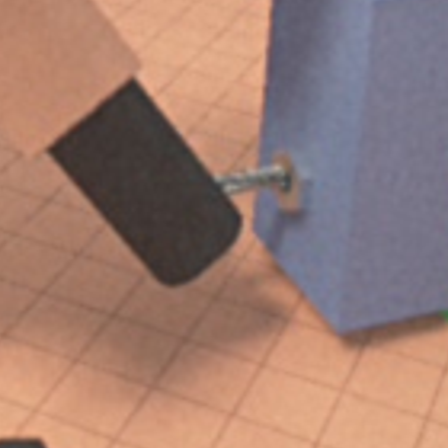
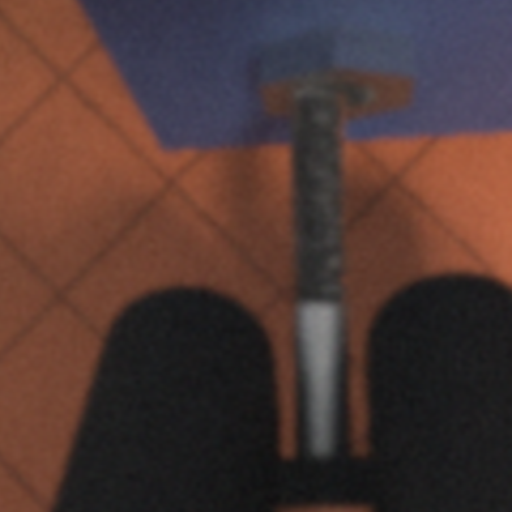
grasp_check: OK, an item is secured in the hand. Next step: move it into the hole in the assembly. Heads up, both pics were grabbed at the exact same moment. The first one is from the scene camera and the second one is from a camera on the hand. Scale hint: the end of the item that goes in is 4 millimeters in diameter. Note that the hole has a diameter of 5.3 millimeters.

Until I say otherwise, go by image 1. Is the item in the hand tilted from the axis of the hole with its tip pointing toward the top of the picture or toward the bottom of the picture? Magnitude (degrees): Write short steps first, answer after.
Tip at (279, 175)
10 mm back along its center line: (229, 183)
If it were straight, that would be at (229, 183)
The difference has a component of 0.6 px toward the top of the picture
At about 5.78 px/mm, that's 0.6 / 5.78 = 0.1 mm
Its back end leans asin(0.1 / 10) = 1° that way, so its tip points toward the bottom of the picture
=> 1 degree down
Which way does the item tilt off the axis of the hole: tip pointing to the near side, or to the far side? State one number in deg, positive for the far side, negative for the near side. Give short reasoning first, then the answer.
If it were straight, the item would be seen about 64° from end-on
It's seen about 65° from end-on
Its back end leans 65 - 64 = 1° to the far side, so its tip points to the near side
=> -1
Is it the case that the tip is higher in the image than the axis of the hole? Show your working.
Tip at (279, 175), hole at (284, 180)
Gap along the axis ≈ 0.2 mm
Pushed straight in, it lands at (280, 175)
Its miss has a component of 6.1 px toward the top of the picture
Scale that way ≈ 5.71 px/mm
Offset = 6.1 / 5.71 = 1.1 mm
=> yes
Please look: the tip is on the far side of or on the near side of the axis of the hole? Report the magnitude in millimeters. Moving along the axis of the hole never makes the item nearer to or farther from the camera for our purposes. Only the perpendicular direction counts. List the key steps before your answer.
Image 1: tip at (279, 175), hole at (284, 180)
Image 2: tip at (316, 99), hole at (337, 96)
Let g be the gap along the axis, d the offset away from image 1's camera, and s the offset downward in image 1
s ≈ -1.1 mm
In image 1 it looks 0.6 mm out along the axis: 0.9 g + 0.44 d = 0.6
In image 2 it looks -1.5 mm across the axis (right is positive): -0.83 d + 0.56 s = -1.5
Solving: g = 0.1 mm, d = 1.1 mm
=> 1.1 mm to the far side
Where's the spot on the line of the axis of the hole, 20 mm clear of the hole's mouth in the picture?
(182, 198)
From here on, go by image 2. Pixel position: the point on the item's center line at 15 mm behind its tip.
(320, 312)
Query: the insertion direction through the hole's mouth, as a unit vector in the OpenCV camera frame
[-0.03, -1.00, 0.07]
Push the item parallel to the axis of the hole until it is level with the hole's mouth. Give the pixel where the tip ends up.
(316, 96)
